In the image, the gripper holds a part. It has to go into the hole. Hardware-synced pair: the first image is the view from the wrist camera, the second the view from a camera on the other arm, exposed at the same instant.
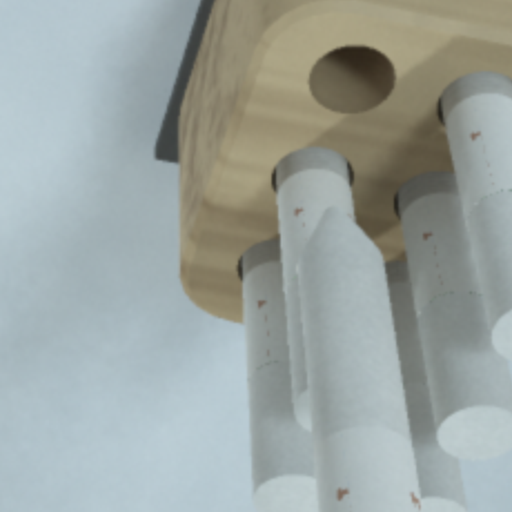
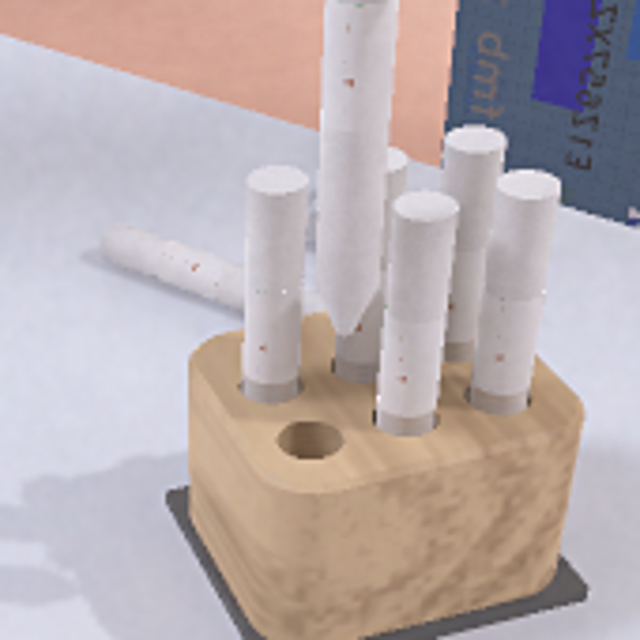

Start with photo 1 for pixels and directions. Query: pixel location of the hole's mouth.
(352, 80)
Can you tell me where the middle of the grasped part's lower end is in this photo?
(334, 213)
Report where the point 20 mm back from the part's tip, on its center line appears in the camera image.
(349, 340)
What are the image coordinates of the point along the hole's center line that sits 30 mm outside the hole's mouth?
(376, 245)
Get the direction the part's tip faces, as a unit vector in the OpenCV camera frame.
[0.02, -0.61, 0.79]
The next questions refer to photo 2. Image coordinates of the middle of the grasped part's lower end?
(344, 331)
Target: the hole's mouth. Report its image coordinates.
(310, 440)
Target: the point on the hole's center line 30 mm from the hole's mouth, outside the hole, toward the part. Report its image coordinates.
(318, 282)
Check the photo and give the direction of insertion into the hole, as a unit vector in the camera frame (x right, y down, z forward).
[0.08, 0.76, 0.65]
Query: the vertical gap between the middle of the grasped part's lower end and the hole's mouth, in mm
22
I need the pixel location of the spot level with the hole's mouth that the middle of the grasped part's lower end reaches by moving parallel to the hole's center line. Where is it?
(337, 446)
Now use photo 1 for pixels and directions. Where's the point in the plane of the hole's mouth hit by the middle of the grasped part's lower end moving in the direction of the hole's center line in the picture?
(320, 95)
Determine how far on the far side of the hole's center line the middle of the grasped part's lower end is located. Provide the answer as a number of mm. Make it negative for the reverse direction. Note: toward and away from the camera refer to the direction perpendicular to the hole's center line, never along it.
2
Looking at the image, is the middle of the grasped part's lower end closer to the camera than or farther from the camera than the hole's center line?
Farther
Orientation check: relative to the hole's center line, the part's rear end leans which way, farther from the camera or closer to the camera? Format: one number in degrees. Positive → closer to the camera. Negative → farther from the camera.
1
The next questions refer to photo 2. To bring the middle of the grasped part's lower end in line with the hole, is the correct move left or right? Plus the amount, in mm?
4 mm left
